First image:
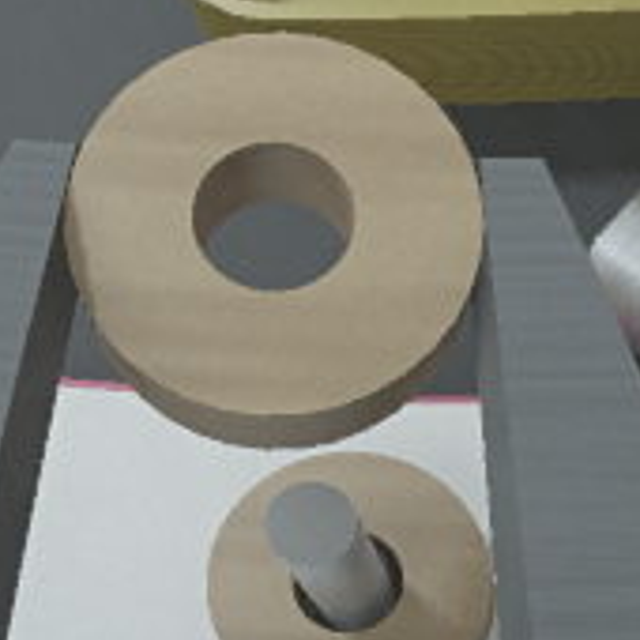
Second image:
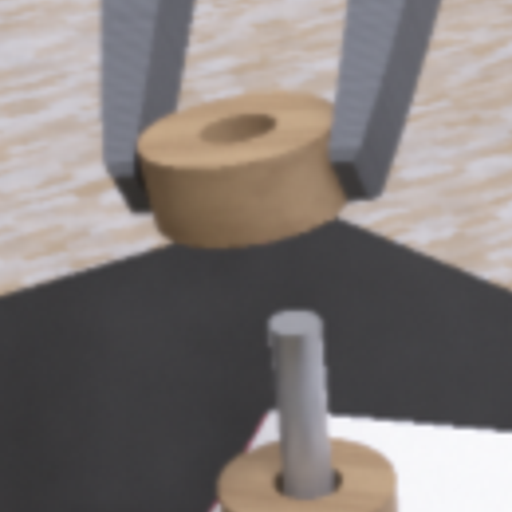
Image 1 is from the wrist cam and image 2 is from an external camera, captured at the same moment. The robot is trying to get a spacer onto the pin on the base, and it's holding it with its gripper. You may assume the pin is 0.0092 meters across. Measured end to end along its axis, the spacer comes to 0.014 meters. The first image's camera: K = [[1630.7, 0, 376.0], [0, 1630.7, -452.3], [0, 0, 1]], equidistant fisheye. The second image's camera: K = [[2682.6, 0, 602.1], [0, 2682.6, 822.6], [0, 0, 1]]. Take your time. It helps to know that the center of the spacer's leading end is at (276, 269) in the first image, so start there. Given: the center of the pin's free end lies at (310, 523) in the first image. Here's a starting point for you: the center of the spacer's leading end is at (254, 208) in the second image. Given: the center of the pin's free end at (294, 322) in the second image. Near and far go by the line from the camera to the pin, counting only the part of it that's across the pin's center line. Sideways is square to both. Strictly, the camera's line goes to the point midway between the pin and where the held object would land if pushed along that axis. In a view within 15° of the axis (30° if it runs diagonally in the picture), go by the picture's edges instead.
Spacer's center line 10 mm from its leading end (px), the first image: (274, 231)
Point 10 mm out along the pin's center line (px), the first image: (296, 501)
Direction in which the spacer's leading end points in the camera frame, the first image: [-0.03, 0.69, 0.72]
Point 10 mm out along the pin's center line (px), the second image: (290, 271)
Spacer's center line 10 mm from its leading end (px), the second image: (242, 151)
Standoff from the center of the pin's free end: 30.1 mm
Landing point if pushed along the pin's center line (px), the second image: (269, 368)
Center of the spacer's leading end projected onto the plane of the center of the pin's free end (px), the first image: (319, 371)
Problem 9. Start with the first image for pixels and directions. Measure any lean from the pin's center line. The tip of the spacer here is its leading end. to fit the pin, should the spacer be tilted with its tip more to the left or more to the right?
right
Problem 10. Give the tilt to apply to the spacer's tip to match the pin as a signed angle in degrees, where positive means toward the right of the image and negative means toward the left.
+5°
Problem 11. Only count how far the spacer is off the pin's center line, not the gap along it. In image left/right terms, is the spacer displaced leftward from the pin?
No
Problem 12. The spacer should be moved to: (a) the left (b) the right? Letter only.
a
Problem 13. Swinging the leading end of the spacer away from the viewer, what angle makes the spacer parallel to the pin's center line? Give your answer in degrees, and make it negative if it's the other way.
-6
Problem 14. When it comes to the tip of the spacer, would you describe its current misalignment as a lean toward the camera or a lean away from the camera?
Away
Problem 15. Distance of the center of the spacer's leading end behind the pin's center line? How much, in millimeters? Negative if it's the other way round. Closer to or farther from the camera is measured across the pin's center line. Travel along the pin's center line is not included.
14.7
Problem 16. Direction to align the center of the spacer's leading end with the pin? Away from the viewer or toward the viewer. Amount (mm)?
Toward, 14.7 mm
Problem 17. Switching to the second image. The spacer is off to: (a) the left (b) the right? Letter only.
a
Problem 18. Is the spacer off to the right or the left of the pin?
It's off to the left.
